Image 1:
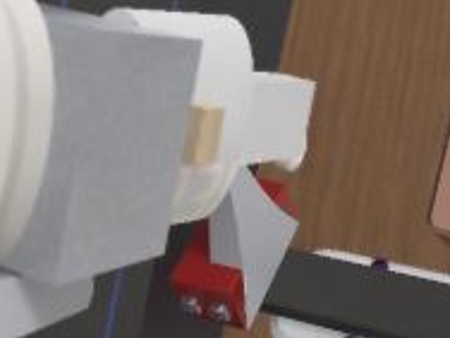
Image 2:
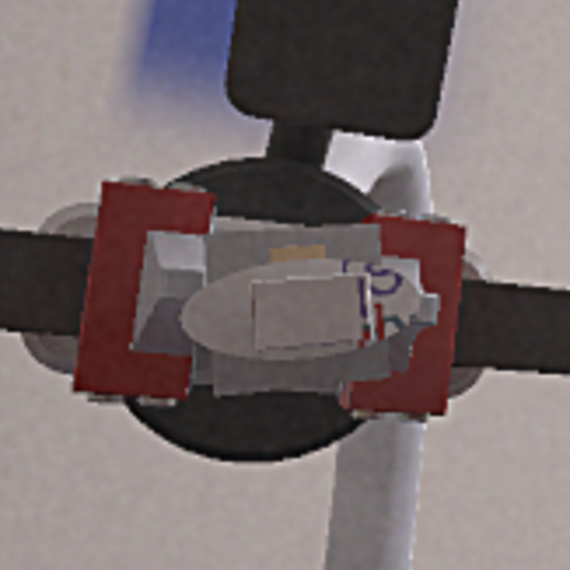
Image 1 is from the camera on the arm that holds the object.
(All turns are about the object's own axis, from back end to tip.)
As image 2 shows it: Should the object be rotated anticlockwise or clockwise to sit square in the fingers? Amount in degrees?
11° clockwise
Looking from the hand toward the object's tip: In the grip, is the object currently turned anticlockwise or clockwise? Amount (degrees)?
11° clockwise
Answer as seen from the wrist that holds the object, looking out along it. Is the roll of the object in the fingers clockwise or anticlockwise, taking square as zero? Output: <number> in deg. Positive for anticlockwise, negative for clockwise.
-11
